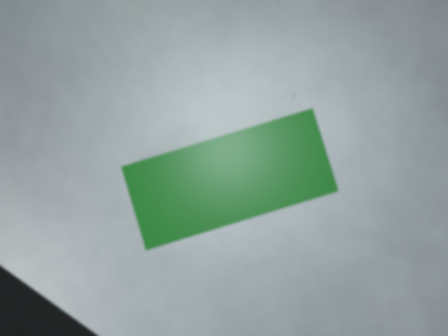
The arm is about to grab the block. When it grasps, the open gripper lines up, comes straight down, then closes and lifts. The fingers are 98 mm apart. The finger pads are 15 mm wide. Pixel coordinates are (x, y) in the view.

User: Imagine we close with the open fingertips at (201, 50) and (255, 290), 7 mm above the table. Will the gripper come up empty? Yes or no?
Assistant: No
